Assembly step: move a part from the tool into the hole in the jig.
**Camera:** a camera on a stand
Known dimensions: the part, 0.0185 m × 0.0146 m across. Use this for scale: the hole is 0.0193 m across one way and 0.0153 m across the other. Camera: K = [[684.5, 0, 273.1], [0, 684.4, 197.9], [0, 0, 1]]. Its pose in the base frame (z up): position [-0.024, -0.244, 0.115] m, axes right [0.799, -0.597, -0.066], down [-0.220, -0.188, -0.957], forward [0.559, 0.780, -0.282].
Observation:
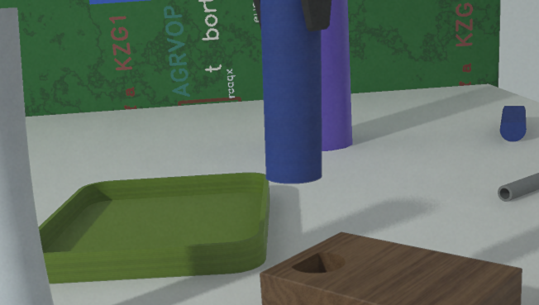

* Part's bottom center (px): x=293, y=176
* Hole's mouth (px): x=317, y=262
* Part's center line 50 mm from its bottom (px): x=290, y=16
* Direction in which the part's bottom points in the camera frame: [0.03, 0.96, 0.29]
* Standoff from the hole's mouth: 33.2 mm
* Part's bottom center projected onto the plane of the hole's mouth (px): x=299, y=271

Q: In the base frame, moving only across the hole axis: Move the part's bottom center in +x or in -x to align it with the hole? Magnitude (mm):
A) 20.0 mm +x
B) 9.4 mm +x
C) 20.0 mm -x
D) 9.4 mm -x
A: B

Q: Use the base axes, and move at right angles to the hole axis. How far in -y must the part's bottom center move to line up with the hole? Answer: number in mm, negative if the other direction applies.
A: -1.4

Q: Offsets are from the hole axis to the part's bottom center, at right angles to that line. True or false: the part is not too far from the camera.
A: True

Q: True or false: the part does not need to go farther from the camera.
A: False

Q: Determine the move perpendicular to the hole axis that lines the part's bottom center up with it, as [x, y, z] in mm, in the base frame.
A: [9.4, 1.4, 0.0]

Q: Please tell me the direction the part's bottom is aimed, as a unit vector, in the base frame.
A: [-0.03, 0.03, -1.00]

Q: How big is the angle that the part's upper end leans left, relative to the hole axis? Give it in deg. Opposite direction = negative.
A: -2

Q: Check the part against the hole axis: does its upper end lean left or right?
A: Right
